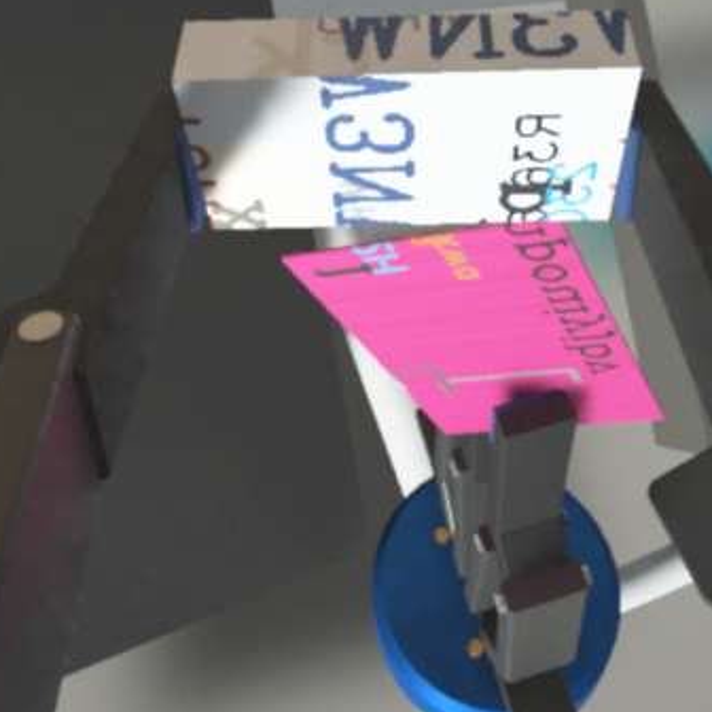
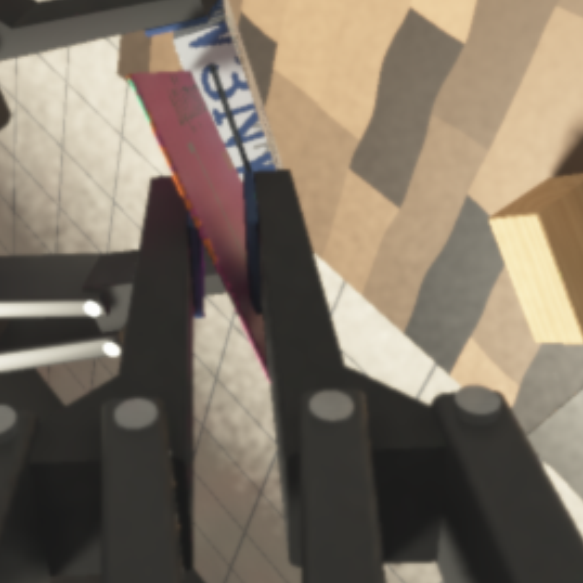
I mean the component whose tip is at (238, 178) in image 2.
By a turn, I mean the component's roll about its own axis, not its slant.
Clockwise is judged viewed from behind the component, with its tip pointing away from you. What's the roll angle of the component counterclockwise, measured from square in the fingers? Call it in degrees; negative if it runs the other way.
22

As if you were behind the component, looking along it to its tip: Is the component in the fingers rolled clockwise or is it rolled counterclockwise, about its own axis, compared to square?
counterclockwise

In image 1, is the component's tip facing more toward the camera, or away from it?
toward

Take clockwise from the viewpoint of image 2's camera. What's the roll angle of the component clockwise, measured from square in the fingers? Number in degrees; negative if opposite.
-22

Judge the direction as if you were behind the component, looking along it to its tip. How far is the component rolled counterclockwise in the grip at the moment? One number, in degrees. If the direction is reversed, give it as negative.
22

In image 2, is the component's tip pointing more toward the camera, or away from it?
away
